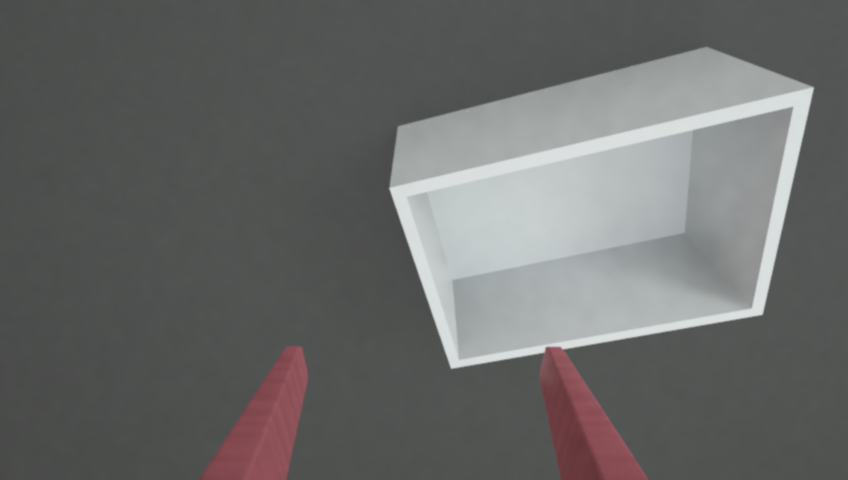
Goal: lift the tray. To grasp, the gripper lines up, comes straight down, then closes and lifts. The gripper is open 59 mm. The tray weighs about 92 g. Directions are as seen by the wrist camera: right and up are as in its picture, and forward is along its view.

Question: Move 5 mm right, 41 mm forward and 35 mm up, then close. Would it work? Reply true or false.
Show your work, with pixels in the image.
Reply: Open fingertips: [351, 224] and [524, 224]
Their height above the table: 40 mm
Way in: clear.
The fingers overlap it by 12 mm from their tips.
They only catch its edge, so the first finger pushes it aside.
Answer: false

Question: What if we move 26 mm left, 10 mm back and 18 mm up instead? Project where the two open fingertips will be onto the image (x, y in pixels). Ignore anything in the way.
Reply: [179, 293] and [439, 293]

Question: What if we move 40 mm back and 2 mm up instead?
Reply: [235, 417] and [611, 417]
